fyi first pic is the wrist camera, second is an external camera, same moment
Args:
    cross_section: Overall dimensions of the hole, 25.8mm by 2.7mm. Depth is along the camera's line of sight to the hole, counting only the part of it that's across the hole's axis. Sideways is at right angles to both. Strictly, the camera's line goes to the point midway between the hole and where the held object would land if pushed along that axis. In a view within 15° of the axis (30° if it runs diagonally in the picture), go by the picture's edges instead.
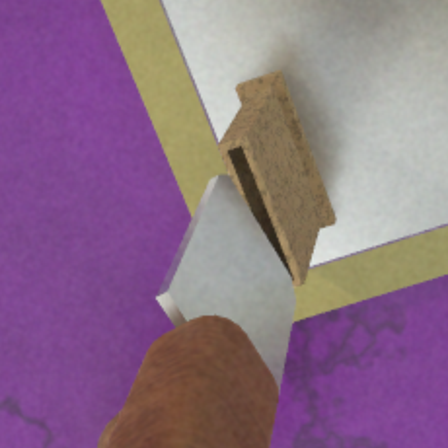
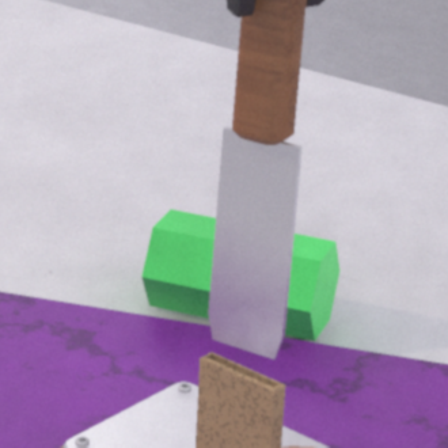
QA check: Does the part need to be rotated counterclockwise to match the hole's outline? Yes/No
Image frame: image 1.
No

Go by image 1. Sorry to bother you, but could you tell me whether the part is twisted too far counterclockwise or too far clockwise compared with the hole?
Counterclockwise

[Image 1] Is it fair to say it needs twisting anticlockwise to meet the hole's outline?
No

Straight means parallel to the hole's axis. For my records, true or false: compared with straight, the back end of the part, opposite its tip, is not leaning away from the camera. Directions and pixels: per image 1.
True

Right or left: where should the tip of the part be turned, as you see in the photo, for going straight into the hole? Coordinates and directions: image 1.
right
